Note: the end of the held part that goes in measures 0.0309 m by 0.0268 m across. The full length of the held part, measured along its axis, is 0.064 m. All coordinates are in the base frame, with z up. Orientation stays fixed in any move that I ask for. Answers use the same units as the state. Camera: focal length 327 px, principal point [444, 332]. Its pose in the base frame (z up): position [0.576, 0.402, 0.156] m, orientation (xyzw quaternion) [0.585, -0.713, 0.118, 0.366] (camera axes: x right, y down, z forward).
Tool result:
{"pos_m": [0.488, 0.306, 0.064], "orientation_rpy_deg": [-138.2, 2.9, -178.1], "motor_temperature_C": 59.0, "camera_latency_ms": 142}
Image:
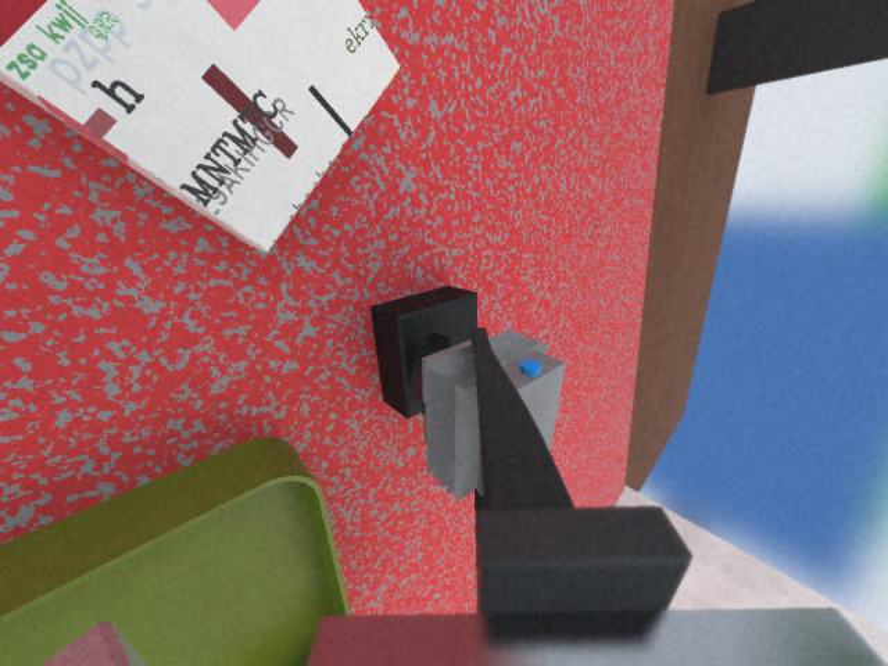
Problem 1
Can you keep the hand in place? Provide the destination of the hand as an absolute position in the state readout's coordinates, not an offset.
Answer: [0.488, 0.306, 0.064]
